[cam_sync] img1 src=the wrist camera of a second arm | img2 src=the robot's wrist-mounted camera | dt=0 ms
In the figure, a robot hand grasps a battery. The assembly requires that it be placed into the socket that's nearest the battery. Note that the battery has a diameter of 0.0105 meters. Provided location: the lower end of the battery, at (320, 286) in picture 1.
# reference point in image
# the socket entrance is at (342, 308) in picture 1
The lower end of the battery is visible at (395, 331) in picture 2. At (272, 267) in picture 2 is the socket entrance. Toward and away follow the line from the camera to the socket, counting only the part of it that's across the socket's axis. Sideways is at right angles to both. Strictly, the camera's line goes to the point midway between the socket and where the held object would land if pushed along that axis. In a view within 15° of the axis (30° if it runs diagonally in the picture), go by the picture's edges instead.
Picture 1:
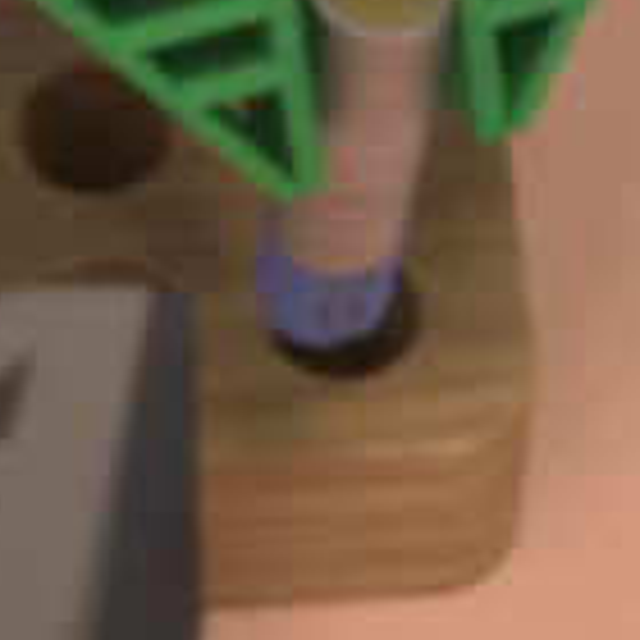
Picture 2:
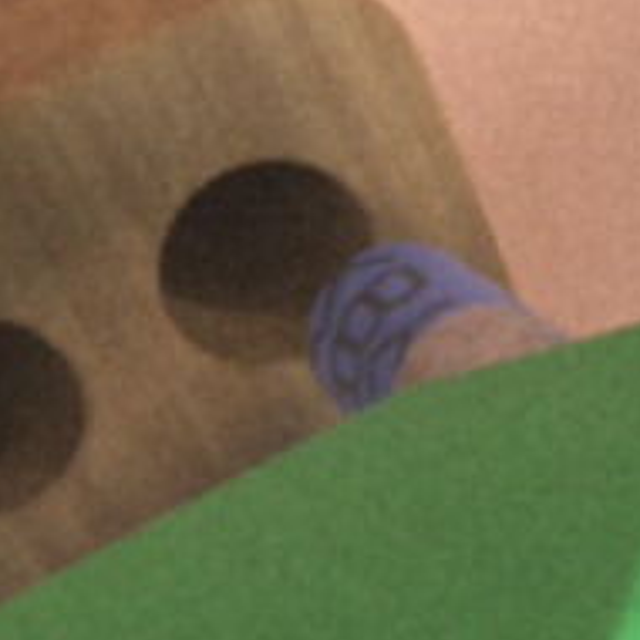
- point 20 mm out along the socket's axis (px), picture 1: (345, 173)
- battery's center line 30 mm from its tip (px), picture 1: (360, 81)
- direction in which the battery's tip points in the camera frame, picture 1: [-0.13, 0.51, 0.85]
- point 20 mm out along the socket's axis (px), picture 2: (414, 417)
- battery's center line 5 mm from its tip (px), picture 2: (433, 360)
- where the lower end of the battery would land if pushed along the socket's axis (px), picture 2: (334, 270)
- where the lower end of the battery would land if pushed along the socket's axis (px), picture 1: (319, 344)
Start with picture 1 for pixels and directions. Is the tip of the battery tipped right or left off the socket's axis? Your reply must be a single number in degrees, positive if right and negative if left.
-5.1
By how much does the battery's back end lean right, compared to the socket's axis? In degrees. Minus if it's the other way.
+5.1
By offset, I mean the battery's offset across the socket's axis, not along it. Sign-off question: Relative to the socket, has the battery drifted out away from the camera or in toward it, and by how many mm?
In toward the camera, 3.4 mm
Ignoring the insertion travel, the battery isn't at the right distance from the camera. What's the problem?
It's too close to the camera.
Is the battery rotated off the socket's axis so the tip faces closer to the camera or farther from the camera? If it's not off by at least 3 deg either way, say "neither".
neither
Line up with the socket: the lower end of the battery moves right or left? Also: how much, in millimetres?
right, 1.7 mm
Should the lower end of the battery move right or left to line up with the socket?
right
